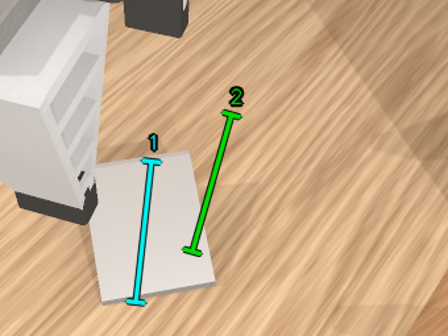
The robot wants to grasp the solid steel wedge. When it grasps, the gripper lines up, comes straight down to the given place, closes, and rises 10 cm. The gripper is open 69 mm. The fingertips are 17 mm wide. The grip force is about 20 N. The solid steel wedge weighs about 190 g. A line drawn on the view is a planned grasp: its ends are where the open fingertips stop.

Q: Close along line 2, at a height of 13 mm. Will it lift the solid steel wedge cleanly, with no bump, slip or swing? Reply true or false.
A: false
